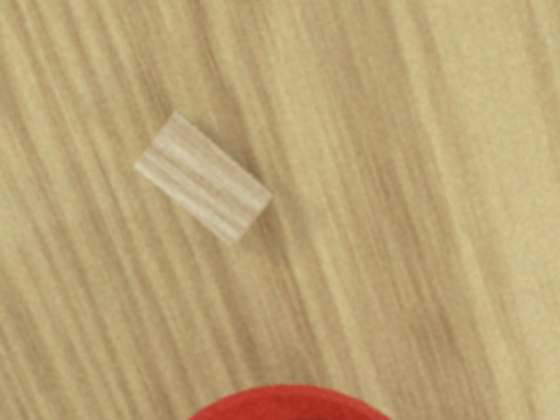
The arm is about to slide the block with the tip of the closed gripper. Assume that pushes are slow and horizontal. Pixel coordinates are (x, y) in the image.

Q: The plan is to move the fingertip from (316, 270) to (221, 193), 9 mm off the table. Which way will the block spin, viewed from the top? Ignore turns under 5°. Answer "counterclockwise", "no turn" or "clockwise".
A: no turn
